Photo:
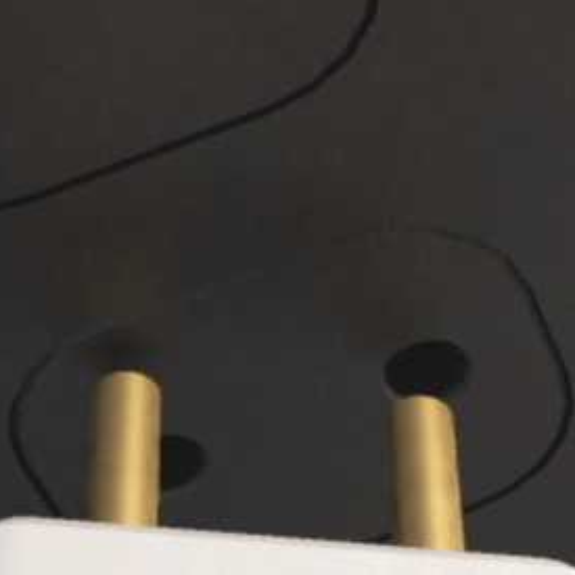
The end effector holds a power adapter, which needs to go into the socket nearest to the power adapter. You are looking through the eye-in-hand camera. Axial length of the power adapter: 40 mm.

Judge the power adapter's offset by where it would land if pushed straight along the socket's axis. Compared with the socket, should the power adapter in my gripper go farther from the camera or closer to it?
It should go farther from the camera.
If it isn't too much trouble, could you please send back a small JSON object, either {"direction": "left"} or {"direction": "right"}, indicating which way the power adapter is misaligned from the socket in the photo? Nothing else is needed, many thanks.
{"direction": "left"}
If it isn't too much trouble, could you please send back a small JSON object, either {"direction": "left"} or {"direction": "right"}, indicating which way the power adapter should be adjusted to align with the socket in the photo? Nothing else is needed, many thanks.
{"direction": "right"}
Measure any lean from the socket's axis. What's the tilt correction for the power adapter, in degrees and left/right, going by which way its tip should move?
7.2° left
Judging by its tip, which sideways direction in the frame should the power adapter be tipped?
Left
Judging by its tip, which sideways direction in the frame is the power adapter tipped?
Right
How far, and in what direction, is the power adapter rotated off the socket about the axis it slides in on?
27.6 degrees clockwise
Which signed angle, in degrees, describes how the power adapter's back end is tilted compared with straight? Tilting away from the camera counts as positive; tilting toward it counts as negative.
+2.1°
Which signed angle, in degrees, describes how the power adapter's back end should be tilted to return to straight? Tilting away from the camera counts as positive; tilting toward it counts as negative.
-2.1°
